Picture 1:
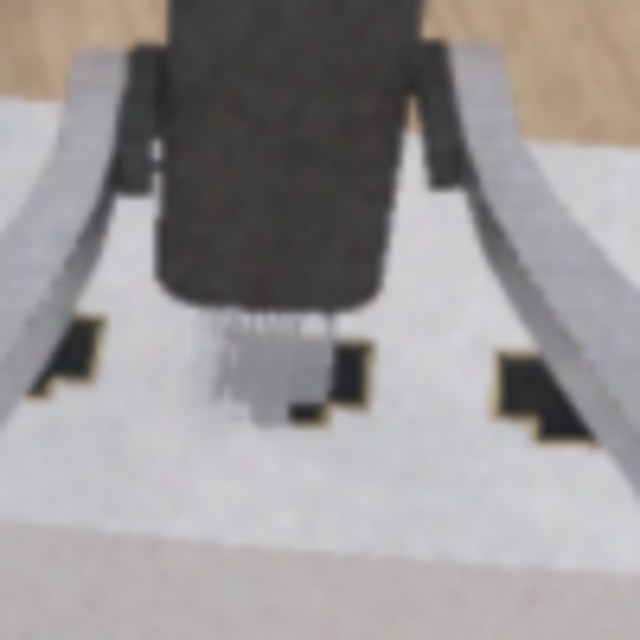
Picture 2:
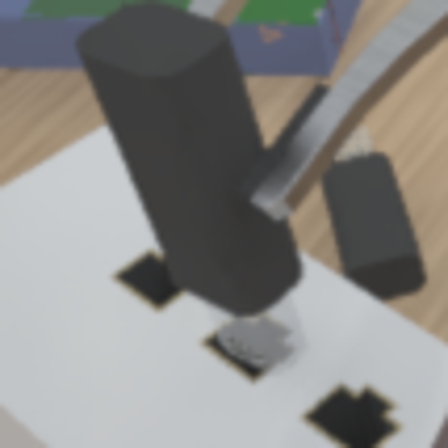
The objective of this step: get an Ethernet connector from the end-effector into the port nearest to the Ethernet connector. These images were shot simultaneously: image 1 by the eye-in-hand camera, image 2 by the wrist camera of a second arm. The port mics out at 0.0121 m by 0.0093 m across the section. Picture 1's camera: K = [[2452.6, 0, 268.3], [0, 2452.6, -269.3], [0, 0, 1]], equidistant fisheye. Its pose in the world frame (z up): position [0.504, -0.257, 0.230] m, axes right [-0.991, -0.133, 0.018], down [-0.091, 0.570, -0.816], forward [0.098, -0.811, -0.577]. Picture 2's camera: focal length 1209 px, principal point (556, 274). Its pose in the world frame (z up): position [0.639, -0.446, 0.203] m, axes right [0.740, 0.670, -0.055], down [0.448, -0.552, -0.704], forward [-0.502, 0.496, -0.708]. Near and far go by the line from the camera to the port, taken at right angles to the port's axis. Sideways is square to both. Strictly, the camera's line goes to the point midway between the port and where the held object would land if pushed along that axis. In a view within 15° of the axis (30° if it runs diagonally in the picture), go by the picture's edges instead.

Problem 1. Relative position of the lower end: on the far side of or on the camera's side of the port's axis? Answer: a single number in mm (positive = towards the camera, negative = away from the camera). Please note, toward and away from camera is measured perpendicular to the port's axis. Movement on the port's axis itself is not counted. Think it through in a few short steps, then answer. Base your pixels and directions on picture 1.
Picture 1: lower end at (256, 373), port at (296, 369)
Picture 2: lower end at (266, 349), port at (246, 346)
Let g be the gap along the axis, d the offset away from picture 1's camera, and s the offset to the right in picture 1
s ≈ -3.4 mm
In picture 1 it looks -0.5 mm out along the axis: 0.64 g + 0.77 d + 0.01 s = -0.5
In picture 2 it looks -1.4 mm out along the axis: 0.7 g - 0.35 d + 0.62 s = -1.4
Solving: g = 0.5 mm, d = -1.0 mm
=> 1.0
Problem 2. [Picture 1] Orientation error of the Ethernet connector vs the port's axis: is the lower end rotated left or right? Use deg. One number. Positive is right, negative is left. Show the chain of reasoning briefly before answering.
Lower end at (256, 373)
30 mm back along its center line: (282, 126)
If it were straight, that would be at (262, 123)
The difference has a component of 20.2 px right
At about 13.08 px/mm, that's 20.2 / 13.08 = 1.5 mm
Its top leans asin(1.5 / 30) = 3° that way, so its lower end points left
=> -3
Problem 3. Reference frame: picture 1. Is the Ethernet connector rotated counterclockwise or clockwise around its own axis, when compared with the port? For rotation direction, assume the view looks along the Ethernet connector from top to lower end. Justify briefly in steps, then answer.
Across its lower end, its midline runs from (188, 370) to (324, 375)
Matched to the port, that would run from (188, 364) to (324, 381)
So it's rolled about 6° counterclockwise
=> Counterclockwise
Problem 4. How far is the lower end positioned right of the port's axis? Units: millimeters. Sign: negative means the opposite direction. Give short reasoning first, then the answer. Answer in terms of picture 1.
Lower end at (256, 373), port at (296, 369)
Gap along the axis ≈ 0.5 mm
Pushed straight in, it lands at (256, 376)
Its miss has a component of 39.8 px left
Scale that way ≈ 11.75 px/mm
Offset = 39.8 / 11.75 = 3.4 mm
=> -3.4
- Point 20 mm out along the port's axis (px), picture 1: (302, 209)
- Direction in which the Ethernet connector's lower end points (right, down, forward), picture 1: [-0.07, 0.81, 0.58]
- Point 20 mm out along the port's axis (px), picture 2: (213, 251)
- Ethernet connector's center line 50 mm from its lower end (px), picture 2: (162, 68)
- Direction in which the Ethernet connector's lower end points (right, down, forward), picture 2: [0.09, 0.73, 0.68]
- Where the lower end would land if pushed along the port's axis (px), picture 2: (267, 352)
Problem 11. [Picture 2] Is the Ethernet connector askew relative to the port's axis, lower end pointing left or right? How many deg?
Right, 1 degree
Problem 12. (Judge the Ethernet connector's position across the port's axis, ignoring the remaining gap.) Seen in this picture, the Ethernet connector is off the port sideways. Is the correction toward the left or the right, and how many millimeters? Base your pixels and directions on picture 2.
Toward the left, 2.6 mm
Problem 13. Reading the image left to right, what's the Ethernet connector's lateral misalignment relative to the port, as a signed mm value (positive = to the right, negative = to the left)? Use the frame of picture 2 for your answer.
+2.6 mm
